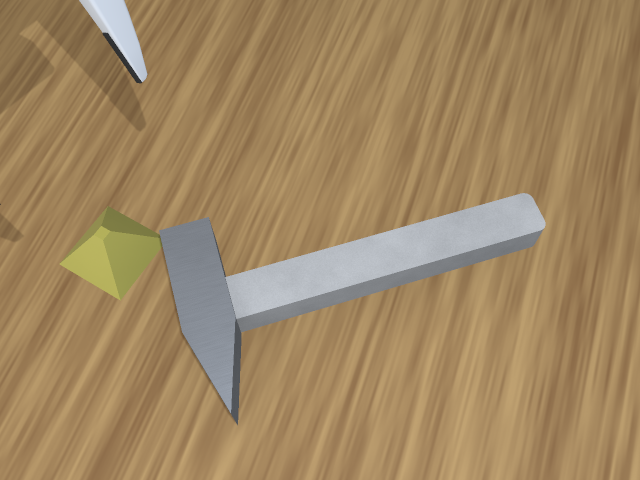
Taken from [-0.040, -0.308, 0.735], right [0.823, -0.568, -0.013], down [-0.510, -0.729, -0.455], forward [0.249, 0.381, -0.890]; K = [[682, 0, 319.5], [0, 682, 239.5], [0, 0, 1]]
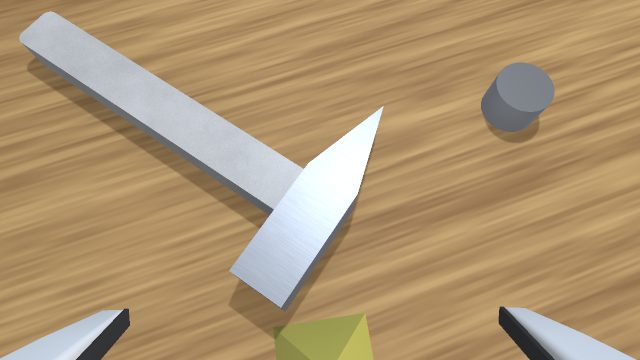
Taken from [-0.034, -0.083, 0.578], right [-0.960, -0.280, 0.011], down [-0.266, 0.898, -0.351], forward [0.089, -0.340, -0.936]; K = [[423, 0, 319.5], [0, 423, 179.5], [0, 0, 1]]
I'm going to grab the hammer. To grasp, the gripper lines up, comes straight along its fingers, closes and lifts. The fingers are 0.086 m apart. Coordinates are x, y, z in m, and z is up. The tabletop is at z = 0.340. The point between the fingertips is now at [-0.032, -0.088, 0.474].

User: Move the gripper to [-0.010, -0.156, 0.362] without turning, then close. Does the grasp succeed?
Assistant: No

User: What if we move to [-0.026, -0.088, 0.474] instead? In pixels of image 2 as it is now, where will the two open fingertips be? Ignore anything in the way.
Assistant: [104, 308] and [471, 306]

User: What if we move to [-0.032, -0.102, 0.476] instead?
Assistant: [151, 256] and [510, 254]
